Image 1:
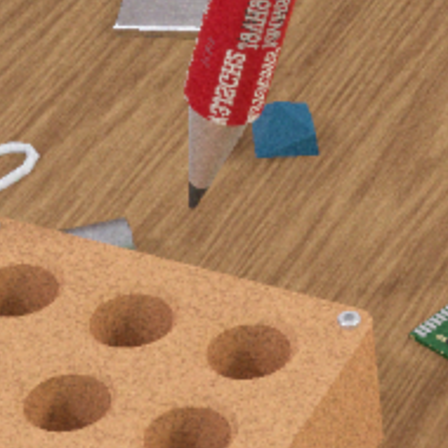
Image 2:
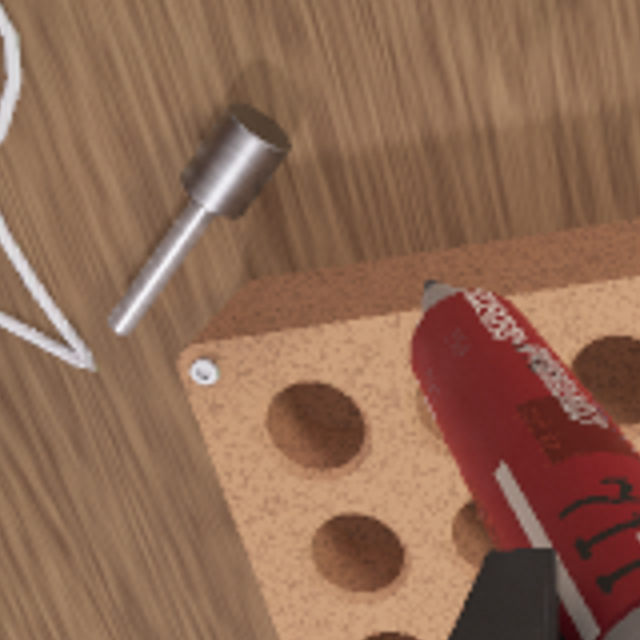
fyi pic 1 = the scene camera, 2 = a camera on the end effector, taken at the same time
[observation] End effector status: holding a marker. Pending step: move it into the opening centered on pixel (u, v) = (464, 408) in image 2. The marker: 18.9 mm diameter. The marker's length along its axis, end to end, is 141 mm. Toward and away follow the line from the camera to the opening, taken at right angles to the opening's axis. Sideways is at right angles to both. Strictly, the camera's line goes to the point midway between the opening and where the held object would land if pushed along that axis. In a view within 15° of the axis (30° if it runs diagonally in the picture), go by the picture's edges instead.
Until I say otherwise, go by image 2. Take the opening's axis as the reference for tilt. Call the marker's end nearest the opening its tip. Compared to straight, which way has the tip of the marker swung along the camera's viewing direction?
Away from the camera
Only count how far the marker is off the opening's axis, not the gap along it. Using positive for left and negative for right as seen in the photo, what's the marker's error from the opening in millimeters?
+14.3 mm
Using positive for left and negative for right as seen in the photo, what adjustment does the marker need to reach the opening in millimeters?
-14.3 mm
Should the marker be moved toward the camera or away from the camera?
away from the camera
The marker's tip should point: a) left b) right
b
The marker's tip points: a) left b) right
a
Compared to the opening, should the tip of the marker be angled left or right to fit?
Right.
